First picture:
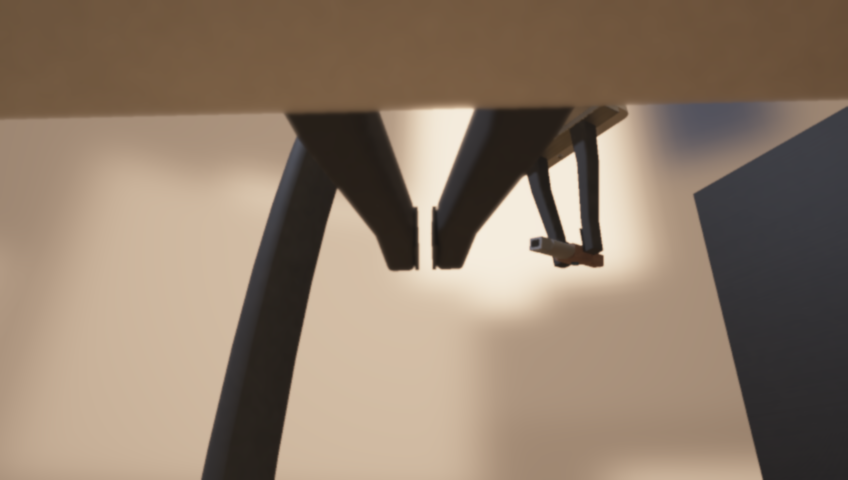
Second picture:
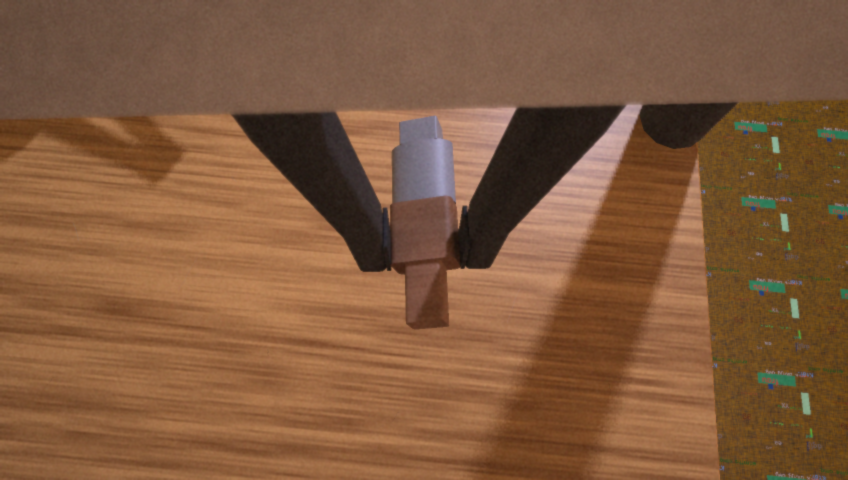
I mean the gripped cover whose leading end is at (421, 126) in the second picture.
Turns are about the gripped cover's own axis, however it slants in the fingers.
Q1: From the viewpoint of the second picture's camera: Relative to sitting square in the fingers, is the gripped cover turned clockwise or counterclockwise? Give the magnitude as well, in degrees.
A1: counterclockwise, 15°

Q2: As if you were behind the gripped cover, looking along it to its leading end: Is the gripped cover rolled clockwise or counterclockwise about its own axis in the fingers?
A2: counterclockwise

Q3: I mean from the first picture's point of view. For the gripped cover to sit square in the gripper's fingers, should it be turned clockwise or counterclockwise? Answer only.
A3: counterclockwise

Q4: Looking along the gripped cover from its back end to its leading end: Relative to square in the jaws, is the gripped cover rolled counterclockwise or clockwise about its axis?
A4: counterclockwise
